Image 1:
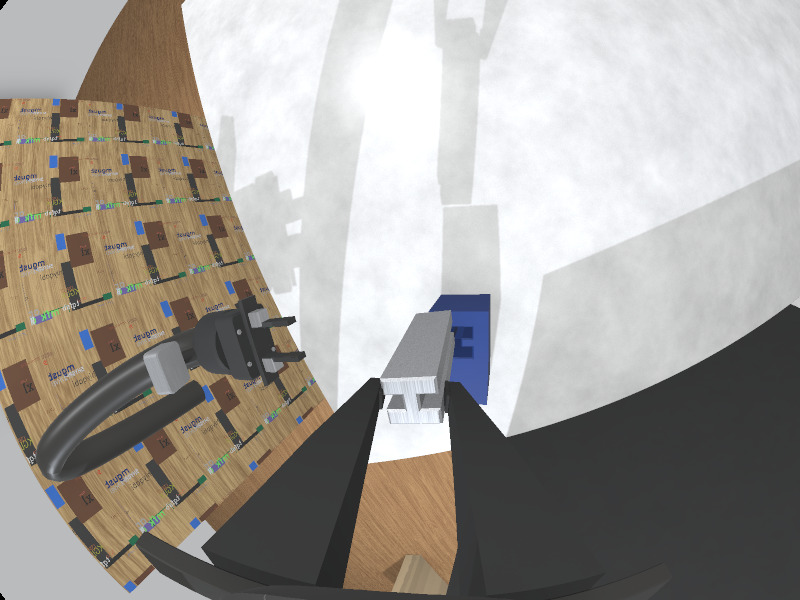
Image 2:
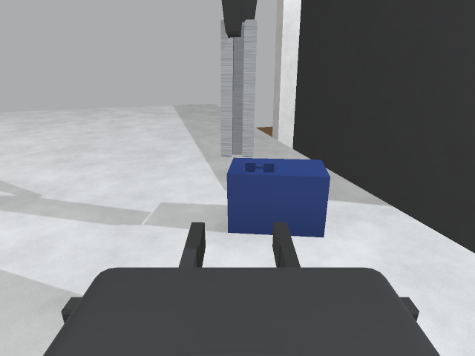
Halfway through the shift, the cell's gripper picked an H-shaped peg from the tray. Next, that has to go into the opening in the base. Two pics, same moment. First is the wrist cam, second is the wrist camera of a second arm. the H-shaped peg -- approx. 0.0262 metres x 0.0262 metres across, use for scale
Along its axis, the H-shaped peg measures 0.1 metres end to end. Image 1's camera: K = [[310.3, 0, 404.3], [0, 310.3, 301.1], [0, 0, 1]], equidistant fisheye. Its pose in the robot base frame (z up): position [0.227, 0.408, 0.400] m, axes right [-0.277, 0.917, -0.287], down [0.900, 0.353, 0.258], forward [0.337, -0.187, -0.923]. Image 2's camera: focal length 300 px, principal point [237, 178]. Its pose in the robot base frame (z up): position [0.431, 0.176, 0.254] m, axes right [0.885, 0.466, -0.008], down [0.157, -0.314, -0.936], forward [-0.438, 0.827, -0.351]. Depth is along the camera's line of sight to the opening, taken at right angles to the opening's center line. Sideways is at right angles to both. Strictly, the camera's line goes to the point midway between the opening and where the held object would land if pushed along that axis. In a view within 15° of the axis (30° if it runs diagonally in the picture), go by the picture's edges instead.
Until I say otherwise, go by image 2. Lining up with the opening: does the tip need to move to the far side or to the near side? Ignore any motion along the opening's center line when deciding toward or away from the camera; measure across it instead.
Far side
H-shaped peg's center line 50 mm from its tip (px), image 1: [426, 356]
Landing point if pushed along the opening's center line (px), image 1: [439, 321]
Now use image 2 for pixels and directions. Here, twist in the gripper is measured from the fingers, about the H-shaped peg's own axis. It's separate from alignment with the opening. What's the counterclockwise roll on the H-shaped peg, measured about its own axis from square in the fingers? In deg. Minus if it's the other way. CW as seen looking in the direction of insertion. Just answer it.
11.2
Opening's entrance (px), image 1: [456, 342]
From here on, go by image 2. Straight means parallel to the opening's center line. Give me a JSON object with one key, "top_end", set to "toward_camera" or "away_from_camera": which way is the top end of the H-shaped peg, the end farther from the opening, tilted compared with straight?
{"top_end": "away_from_camera"}
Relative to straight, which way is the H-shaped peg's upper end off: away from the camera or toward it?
Its upper end is off away from the camera.
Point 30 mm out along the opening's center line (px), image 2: [259, 133]
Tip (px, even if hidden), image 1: [435, 327]
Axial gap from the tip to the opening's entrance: 15 mm
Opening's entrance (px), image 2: [259, 166]
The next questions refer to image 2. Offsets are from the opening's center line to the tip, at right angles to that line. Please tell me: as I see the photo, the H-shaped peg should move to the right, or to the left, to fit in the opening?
To the right
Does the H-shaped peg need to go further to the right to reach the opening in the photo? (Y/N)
Y
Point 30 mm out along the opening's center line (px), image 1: [450, 358]
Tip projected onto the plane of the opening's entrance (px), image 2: [237, 170]
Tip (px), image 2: [237, 154]
